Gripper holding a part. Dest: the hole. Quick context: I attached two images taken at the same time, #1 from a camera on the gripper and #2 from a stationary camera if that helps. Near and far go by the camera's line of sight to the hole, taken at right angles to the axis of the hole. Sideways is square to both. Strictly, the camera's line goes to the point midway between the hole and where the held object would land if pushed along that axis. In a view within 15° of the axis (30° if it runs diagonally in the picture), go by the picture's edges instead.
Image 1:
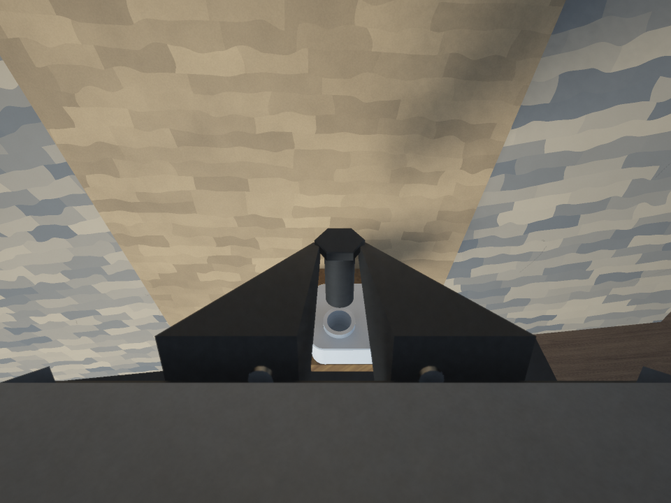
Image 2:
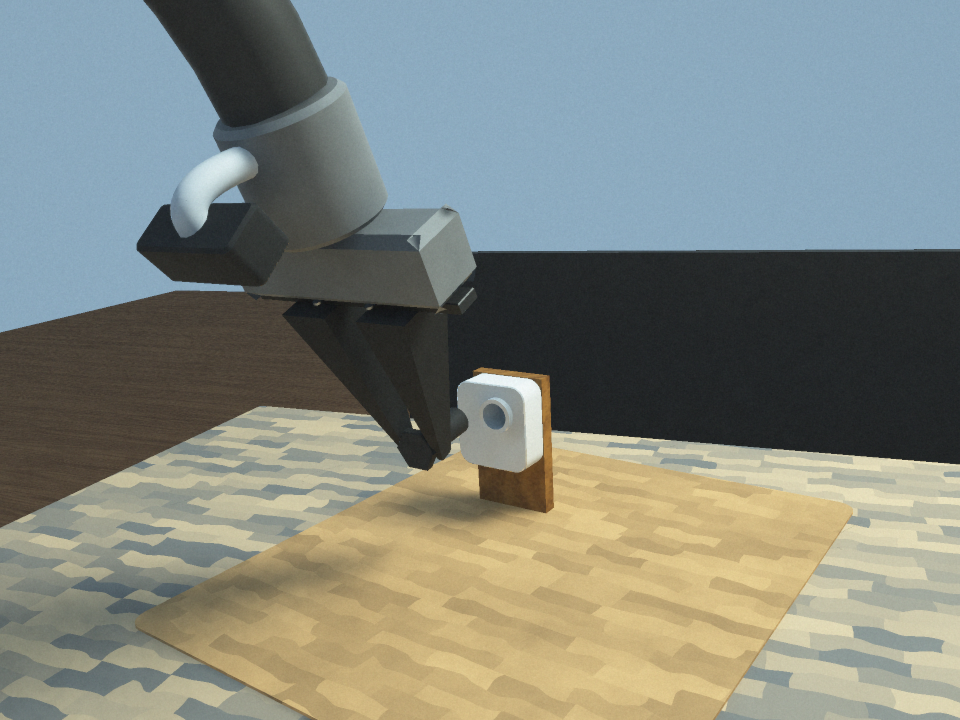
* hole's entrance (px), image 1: [339, 320]
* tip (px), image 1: [339, 297]
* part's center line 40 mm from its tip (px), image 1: [339, 240]
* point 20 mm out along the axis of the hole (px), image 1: [339, 303]
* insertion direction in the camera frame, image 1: [0.01, 0.71, 0.70]
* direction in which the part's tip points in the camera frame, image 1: [0.01, 0.80, 0.59]
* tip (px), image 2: [457, 420]
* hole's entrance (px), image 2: [494, 416]
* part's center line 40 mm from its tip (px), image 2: [415, 450]
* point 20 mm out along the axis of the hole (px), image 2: [475, 426]
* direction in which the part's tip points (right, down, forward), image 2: [0.55, -0.37, 0.75]
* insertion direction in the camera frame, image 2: [0.56, -0.23, 0.79]
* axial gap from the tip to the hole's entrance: 38 mm
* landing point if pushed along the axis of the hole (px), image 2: [493, 402]
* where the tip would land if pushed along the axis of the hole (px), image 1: [339, 332]
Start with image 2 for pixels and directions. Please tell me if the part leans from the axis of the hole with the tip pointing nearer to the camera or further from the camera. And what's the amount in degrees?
nearer, 4°
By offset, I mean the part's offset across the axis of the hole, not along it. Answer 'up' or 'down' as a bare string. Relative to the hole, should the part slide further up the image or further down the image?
down
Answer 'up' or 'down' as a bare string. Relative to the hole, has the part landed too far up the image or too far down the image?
up
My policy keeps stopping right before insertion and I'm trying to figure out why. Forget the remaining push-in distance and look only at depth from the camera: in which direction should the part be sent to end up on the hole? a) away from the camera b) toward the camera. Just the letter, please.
a
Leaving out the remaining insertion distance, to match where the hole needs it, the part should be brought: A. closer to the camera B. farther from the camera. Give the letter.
B
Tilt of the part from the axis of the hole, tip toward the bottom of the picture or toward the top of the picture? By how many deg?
up, 7°
